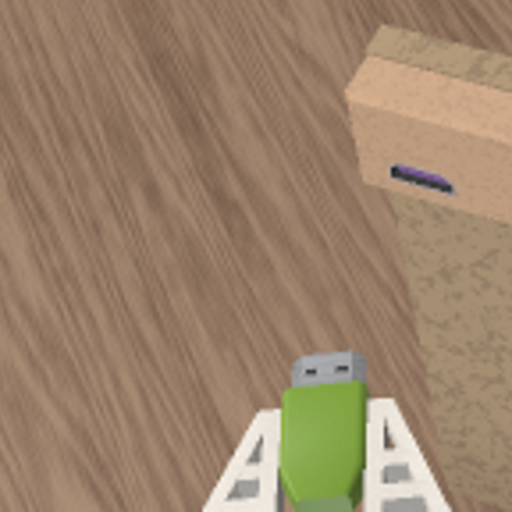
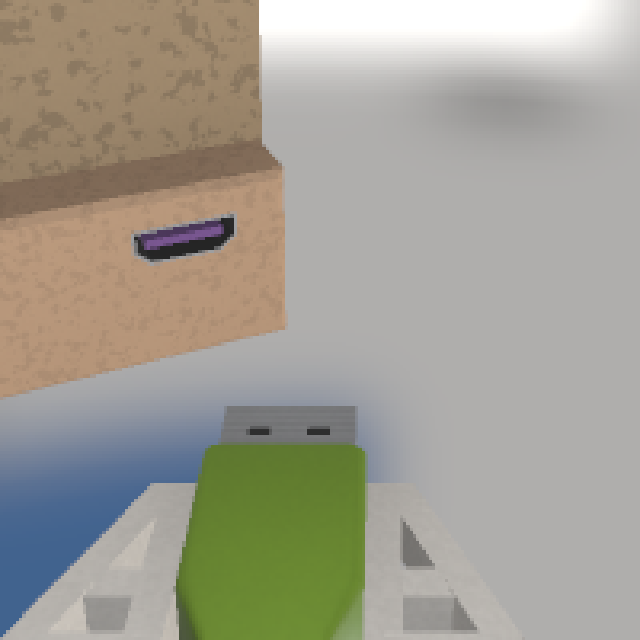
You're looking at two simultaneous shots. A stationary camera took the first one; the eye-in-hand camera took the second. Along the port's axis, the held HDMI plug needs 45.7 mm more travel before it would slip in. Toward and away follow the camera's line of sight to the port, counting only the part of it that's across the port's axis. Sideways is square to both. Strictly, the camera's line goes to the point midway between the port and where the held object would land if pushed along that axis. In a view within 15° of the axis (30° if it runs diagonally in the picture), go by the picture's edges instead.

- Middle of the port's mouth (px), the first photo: (421, 178)
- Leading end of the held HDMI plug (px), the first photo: (329, 359)
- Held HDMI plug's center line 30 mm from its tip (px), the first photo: (324, 493)
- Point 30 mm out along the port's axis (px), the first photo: (355, 289)
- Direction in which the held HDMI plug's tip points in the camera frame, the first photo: [-0.06, -0.63, 0.78]
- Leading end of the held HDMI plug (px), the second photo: (292, 422)
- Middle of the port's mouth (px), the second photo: (185, 240)
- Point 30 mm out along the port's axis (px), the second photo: (260, 354)
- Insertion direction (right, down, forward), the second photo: [-0.44, -0.40, 0.81]
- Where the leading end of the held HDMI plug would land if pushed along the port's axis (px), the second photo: (170, 232)
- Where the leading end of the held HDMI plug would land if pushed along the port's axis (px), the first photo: (431, 186)
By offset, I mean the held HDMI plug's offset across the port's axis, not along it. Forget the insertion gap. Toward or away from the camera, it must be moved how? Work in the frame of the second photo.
Away from the camera
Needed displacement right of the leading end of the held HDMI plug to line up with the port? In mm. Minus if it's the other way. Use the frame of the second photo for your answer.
1
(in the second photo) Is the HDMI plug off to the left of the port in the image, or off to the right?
It's off to the left.
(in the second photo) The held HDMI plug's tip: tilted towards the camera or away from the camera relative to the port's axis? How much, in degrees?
Away, 12 degrees
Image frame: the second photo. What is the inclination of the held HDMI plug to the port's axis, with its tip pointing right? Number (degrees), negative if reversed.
23
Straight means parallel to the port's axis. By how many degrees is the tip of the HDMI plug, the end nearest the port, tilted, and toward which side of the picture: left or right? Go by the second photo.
23° to the right
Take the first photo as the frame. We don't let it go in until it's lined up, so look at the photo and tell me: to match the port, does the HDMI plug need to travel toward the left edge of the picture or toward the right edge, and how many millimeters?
Toward the left edge, 3 mm
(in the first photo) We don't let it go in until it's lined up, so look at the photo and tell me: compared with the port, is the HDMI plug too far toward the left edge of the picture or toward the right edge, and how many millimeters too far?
Toward the right edge, 3 mm
